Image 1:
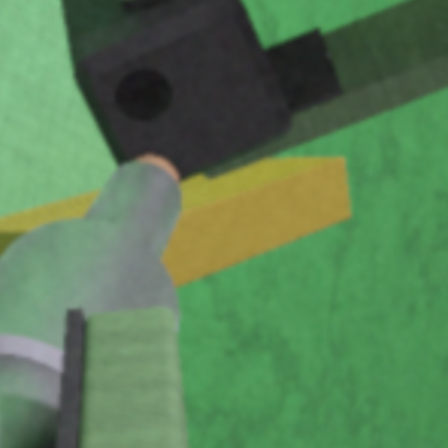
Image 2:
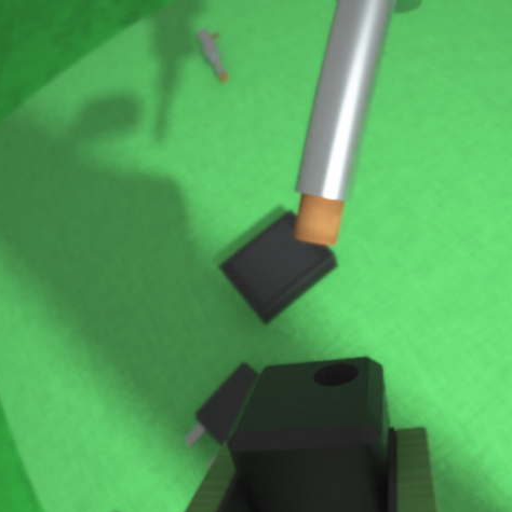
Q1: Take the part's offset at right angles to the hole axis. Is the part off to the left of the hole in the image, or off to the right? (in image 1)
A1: It's off to the left.
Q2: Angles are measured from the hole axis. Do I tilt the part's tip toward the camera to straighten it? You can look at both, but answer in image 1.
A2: Yes.
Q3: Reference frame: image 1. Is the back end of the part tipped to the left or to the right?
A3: left
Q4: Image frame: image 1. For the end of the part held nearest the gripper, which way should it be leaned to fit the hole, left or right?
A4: right
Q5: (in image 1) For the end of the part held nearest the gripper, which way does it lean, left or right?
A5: left
